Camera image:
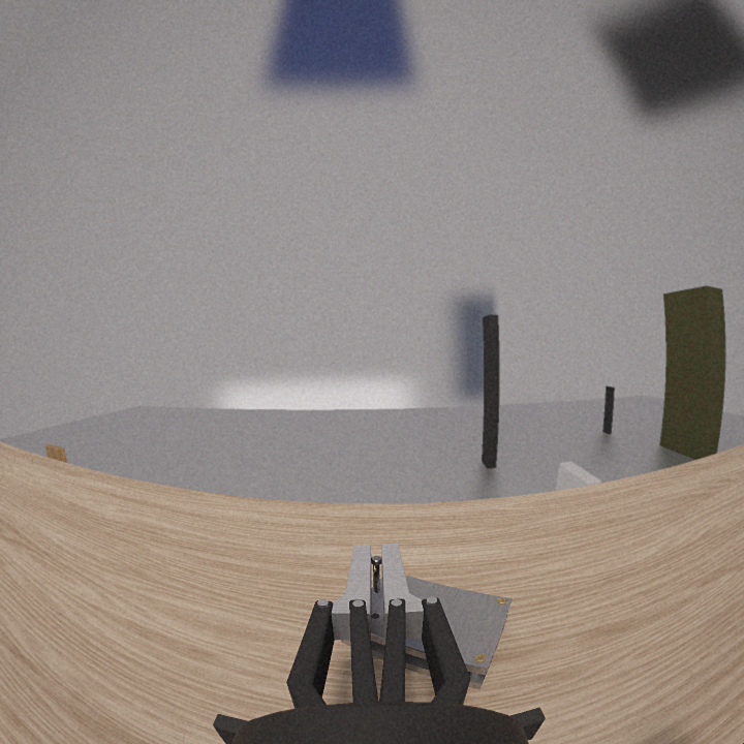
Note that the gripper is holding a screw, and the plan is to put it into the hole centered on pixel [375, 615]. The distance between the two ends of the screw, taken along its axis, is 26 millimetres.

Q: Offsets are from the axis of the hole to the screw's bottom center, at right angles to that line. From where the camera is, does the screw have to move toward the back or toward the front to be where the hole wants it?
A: front

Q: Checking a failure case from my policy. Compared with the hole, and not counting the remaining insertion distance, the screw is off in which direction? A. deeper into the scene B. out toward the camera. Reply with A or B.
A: A

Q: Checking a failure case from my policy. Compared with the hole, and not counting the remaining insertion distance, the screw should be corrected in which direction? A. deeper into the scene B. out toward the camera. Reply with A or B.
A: B

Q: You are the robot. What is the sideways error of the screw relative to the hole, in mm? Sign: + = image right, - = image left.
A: +0.9 mm
